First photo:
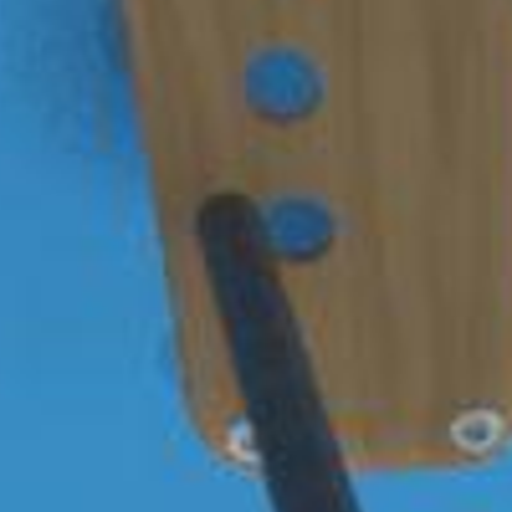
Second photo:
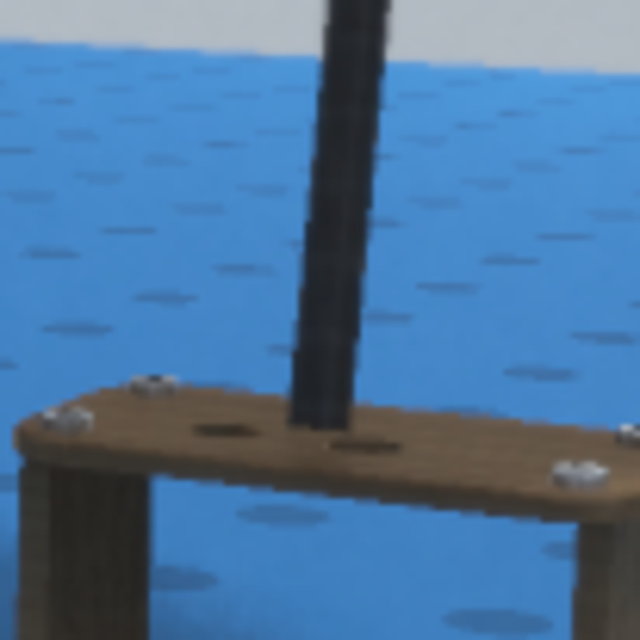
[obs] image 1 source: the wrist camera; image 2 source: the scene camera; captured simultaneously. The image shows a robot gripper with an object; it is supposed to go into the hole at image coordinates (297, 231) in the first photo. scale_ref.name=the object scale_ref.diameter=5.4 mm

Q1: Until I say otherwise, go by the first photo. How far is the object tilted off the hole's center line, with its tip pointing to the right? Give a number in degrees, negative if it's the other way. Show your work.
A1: Tip at (227, 222)
30 mm back along its center line: (291, 428)
If it were straight, that would be at (197, 446)
The difference has a component of 91.5 px to the right
At about 14.63 px/mm, that's 91.5 / 14.63 = 6.3 mm
Its rear end leans asin(6.3 / 30) = 12° that way, so its tip points to the left
Answer: -12
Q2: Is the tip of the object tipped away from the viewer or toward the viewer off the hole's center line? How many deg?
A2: 4 degrees away
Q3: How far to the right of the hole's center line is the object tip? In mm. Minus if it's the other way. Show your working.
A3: Tip at (227, 222), hole at (297, 231)
Gap along the axis ≈ 2.2 mm
Pushed straight in, it lands at (229, 208)
Its miss has a component of 69.8 px to the left
Scale that way ≈ 12.17 px/mm
Offset = 69.8 / 12.17 = 5.7 mm
Answer: -5.7
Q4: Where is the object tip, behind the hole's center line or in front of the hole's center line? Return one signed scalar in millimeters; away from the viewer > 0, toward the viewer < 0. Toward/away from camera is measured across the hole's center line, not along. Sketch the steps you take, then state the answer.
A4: The first photo: tip at (227, 222), hole at (297, 231)
The second photo: tip at (318, 429), hole at (365, 446)
Let g be the gap along the axis, d the offset away from the first photo's camera, and s the offset to the right in the first photo
s ≈ -5.7 mm
In the first photo it looks -0.2 mm out along the axis: 0.51 g + 0.86 d + 0.03 s = -0.2
In the second photo it looks 1.3 mm out along the axis: 0.98 g - 0.1 d + 0.17 s = 1.3
Solving: g = 2.2 mm, d = -1.3 mm
Answer: -1.3
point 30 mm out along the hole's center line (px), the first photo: (280, 451)
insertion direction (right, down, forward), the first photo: [0.00, -0.65, 0.76]
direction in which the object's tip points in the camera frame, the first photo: [-0.21, -0.61, 0.76]
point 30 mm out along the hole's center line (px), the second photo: (379, 106)
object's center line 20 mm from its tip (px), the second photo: (339, 200)
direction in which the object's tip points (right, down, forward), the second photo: [-0.10, 0.99, -0.03]
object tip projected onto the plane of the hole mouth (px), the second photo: (317, 453)
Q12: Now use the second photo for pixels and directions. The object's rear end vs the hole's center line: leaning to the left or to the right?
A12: right
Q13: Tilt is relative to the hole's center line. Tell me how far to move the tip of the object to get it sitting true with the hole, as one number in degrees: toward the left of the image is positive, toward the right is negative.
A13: -3°
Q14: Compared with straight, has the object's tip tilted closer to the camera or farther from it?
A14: Closer to the camera.
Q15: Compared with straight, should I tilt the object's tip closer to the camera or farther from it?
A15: Farther from the camera.
